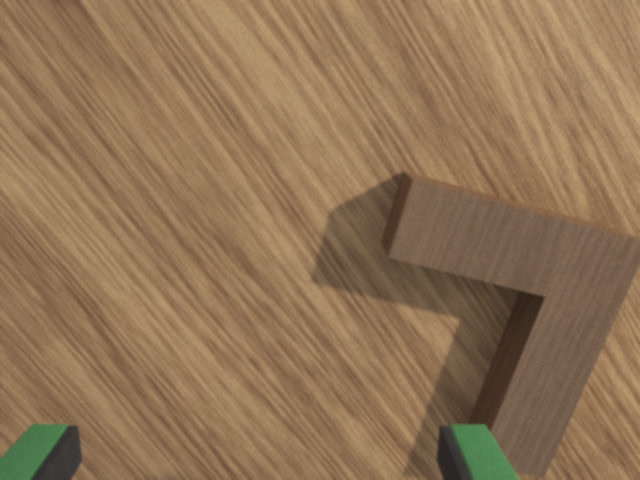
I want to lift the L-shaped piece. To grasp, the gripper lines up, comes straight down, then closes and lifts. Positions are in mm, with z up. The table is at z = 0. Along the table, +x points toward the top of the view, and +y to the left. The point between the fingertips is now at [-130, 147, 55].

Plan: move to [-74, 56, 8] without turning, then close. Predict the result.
A finger hits the L-shaped piece on the way in.

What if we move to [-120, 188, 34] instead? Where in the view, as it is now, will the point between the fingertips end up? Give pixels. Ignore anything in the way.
[113, 363]
